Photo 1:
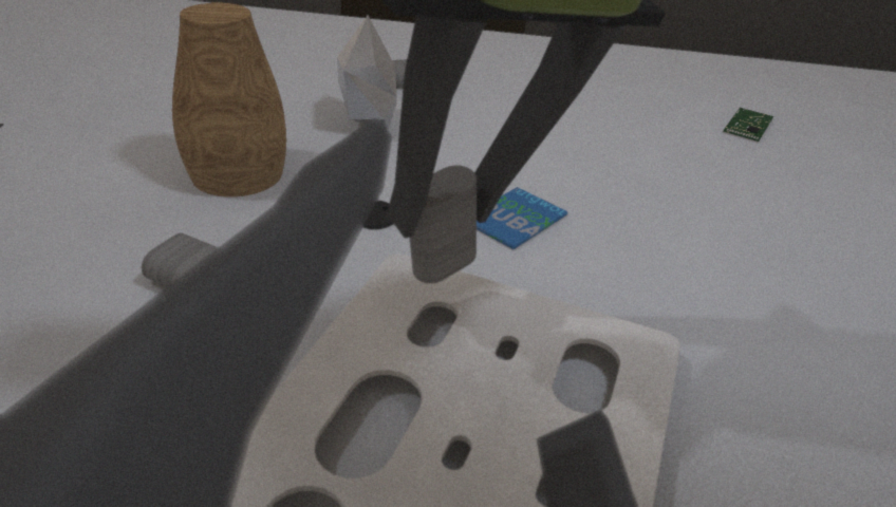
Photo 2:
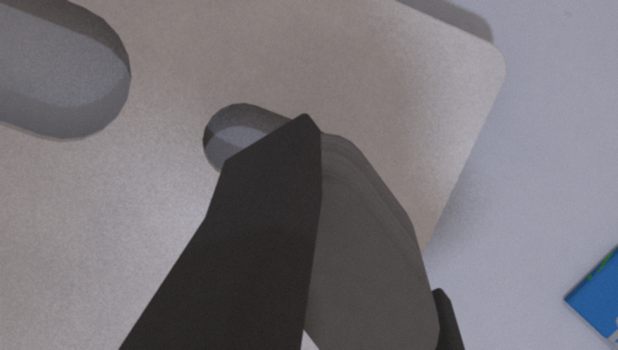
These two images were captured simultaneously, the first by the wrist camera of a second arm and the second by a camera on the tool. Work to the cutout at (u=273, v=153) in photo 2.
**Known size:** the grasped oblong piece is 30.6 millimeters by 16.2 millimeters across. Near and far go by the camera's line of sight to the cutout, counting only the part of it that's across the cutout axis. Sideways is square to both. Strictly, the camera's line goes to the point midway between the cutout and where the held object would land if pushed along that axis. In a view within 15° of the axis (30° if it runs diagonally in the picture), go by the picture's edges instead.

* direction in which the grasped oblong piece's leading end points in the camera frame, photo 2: [0.06, -0.19, 0.98]
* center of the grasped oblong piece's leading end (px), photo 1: [444, 261]
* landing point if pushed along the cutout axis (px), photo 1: [441, 305]
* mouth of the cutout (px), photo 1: [432, 323]
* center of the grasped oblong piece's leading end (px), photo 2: [348, 207]
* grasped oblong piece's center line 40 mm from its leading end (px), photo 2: [345, 277]
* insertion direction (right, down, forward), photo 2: [-0.12, -0.28, 0.95]
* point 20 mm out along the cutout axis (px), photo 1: [434, 288]
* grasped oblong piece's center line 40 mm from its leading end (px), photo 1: [441, 192]
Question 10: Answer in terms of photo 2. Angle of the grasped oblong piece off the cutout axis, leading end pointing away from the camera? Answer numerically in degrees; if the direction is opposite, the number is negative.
+9
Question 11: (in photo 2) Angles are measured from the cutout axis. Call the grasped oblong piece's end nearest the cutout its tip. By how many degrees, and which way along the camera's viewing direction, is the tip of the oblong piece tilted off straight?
9° away from the camera
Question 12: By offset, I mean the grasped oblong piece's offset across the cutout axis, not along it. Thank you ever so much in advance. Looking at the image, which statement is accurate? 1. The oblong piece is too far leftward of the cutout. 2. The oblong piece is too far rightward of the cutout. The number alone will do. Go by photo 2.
2
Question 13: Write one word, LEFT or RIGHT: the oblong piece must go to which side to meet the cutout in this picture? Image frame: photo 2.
LEFT
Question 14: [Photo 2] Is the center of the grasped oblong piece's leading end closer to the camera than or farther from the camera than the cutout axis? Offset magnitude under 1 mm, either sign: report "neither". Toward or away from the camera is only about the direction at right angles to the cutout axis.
farther
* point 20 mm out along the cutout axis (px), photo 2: [281, 180]
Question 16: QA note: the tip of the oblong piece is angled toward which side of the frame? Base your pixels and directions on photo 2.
Right
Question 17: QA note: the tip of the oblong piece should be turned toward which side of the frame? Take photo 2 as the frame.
Left
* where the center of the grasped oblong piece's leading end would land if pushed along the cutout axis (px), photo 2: [329, 169]
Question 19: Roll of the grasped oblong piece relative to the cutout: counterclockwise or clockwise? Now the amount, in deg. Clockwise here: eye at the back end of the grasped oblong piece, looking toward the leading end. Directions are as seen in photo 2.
clockwise, 31°
